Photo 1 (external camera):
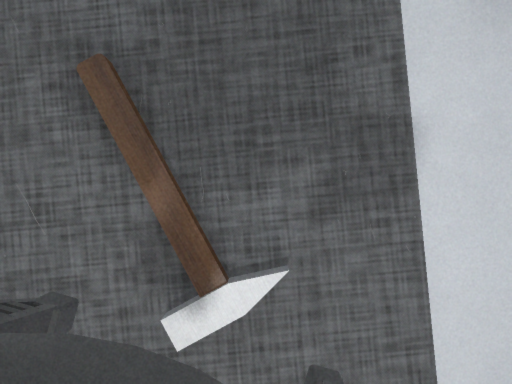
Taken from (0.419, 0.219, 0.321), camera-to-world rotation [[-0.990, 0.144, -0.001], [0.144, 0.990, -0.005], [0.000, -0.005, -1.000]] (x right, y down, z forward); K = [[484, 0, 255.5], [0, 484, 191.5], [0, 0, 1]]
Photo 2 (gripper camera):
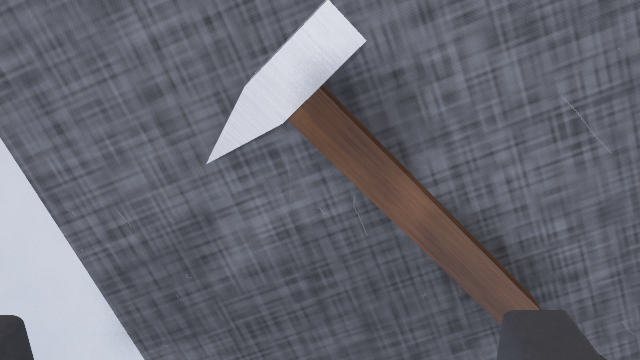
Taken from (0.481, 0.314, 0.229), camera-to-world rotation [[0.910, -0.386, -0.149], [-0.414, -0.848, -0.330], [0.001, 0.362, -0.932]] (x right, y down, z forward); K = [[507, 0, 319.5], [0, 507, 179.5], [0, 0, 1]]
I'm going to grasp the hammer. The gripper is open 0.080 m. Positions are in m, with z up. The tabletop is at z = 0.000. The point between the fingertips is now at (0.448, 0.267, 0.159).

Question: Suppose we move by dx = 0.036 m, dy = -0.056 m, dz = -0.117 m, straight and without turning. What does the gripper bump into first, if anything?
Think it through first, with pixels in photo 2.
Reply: Path of the gripper's tip: (264, 340) to (431, 225)
Height above the table: 0.159 m to 0.041 m
Nothing is in the way.
Answer: Nothing
